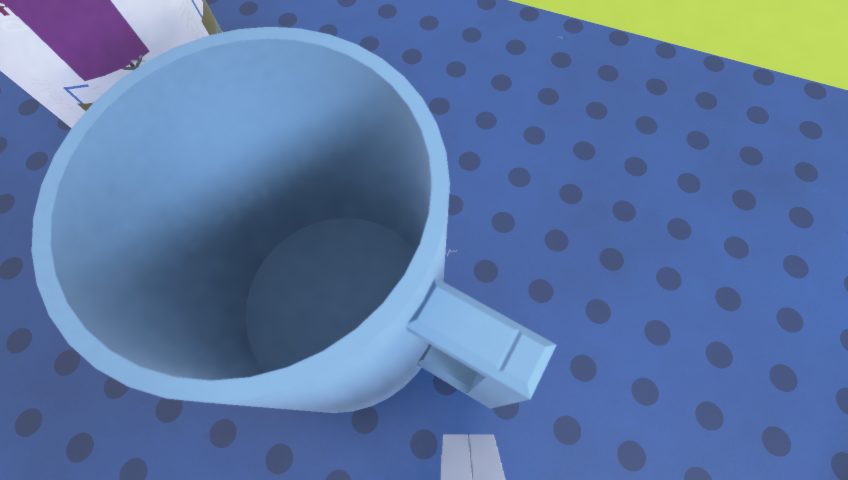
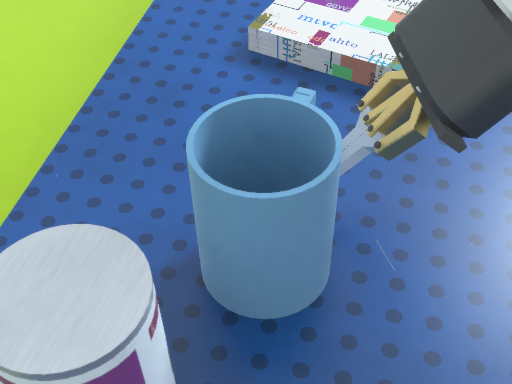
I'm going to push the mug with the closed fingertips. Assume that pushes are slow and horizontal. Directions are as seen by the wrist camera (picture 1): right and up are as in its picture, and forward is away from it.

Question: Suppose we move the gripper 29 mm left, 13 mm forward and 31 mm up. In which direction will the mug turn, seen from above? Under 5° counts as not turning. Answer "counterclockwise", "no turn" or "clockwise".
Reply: no turn

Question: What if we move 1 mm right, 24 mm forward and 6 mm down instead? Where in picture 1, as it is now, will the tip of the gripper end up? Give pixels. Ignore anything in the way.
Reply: [463, 432]

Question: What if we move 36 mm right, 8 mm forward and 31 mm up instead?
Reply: [579, 336]

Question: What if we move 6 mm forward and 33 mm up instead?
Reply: [466, 330]
